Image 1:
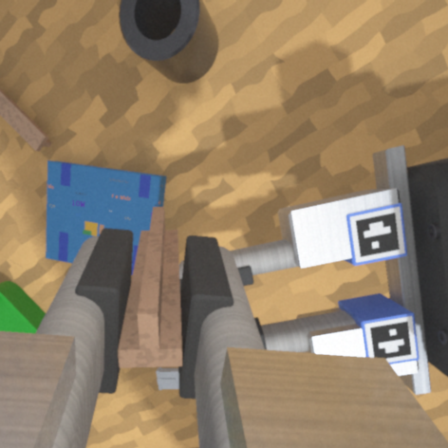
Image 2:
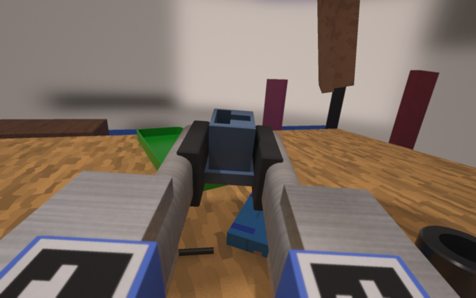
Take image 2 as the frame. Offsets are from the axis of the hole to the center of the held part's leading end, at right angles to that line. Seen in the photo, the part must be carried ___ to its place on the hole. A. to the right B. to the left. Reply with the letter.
B
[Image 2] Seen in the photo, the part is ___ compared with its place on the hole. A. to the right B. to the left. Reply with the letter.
A
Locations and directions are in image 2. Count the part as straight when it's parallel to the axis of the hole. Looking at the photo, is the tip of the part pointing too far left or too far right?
It's pointing too far right.
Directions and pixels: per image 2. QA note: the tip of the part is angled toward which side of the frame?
Right
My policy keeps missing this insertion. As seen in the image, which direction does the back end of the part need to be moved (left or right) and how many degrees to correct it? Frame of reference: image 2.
Right, 16 degrees
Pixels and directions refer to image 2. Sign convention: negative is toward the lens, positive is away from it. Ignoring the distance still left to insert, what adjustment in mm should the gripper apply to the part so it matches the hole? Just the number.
-17
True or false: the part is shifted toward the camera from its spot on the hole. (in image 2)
False
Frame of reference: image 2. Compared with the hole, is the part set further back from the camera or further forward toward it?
Further back
